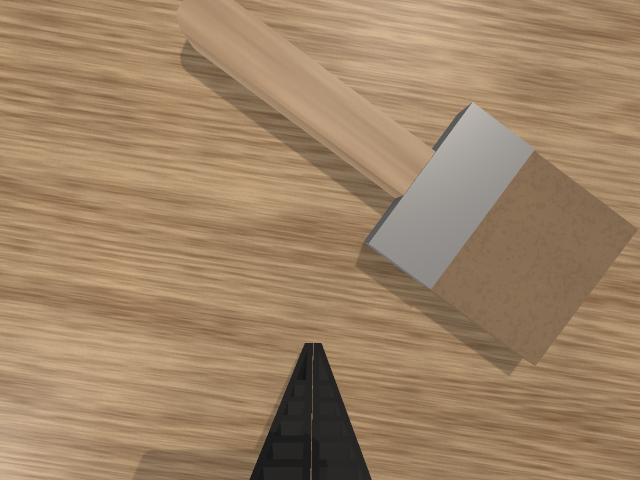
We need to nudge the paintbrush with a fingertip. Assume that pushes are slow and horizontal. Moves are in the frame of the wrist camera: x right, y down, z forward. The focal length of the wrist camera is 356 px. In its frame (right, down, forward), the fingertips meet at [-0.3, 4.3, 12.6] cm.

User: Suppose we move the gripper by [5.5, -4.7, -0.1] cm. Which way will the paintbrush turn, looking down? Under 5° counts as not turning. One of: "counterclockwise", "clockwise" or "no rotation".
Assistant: counterclockwise

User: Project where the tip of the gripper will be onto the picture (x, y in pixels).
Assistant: [467, 230]
